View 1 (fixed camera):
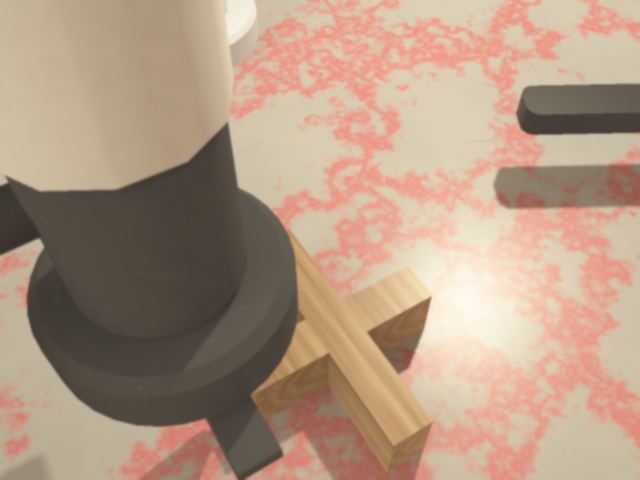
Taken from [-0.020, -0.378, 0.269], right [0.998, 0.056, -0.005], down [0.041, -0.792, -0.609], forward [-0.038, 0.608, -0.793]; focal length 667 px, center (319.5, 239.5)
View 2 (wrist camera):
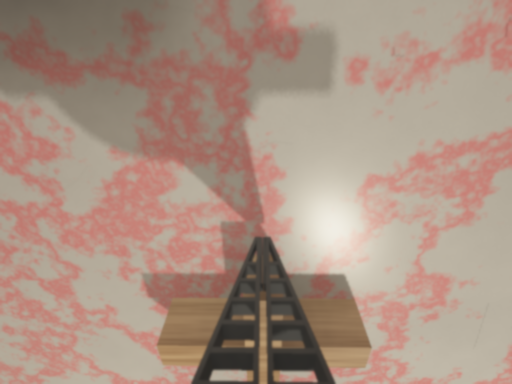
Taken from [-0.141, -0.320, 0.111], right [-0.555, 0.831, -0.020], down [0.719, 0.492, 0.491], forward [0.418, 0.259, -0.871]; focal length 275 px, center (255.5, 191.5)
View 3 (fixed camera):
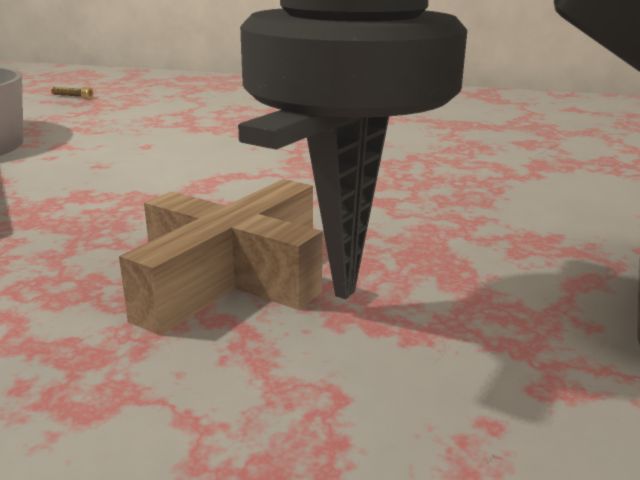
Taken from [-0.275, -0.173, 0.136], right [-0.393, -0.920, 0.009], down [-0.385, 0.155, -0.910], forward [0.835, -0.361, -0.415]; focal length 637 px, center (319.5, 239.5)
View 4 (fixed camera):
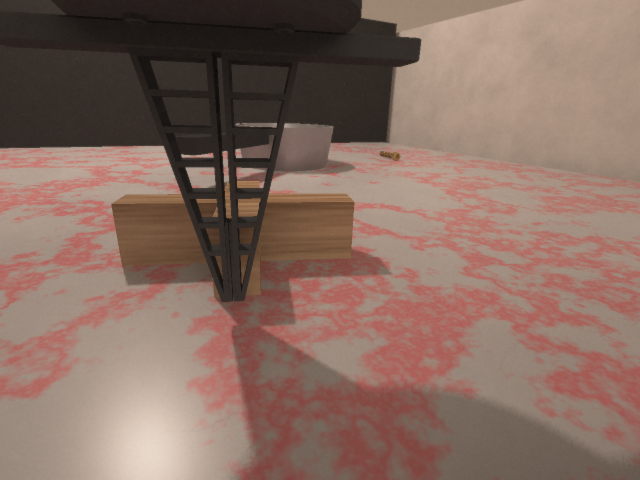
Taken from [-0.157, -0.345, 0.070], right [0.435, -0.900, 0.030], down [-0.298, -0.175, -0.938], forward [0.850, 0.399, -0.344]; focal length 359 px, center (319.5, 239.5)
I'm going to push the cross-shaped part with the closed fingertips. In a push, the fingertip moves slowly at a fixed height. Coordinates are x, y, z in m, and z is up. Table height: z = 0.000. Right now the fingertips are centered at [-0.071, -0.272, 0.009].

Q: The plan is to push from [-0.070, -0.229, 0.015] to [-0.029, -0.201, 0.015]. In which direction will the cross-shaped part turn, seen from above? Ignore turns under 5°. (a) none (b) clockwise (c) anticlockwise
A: b
